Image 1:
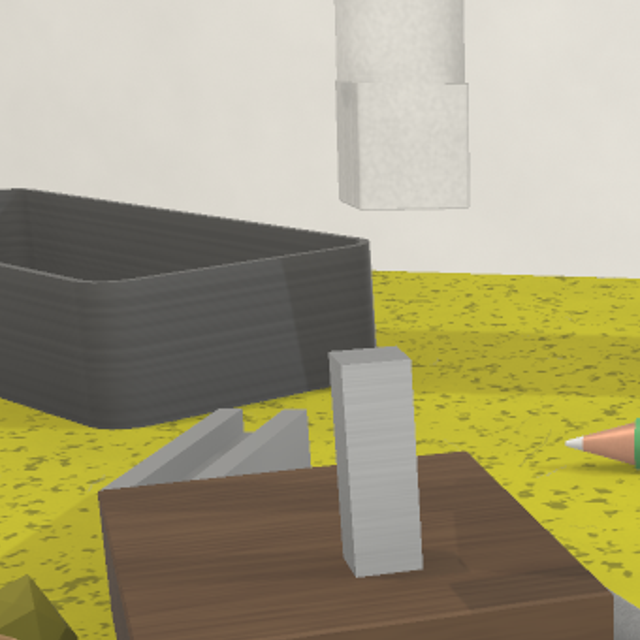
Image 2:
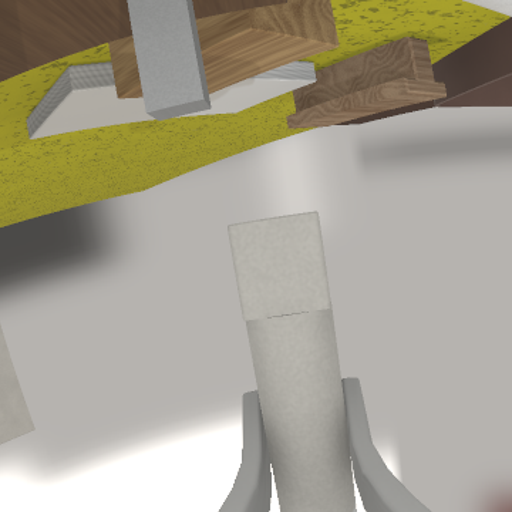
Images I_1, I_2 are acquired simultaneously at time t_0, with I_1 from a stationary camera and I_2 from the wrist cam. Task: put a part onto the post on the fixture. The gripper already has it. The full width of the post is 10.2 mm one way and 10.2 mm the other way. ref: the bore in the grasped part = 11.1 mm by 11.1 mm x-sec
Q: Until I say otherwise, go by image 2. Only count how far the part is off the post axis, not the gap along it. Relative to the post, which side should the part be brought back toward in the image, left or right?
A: Left

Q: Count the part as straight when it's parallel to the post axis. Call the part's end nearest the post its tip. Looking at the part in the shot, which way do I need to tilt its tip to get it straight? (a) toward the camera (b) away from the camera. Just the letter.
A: a

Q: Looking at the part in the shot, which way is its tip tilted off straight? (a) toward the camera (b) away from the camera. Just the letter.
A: b

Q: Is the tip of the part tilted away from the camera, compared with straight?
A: Yes

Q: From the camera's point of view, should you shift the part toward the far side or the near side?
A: The far side

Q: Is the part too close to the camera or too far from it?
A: Too close
